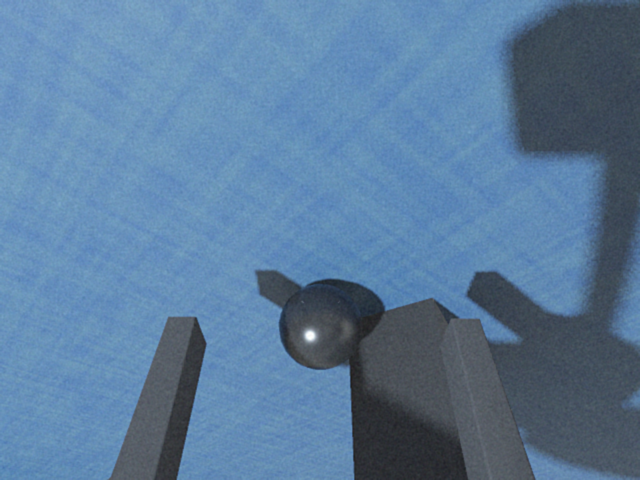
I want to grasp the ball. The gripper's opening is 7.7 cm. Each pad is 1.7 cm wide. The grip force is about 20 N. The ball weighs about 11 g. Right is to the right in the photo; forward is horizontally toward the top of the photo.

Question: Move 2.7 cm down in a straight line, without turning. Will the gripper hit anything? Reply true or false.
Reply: false
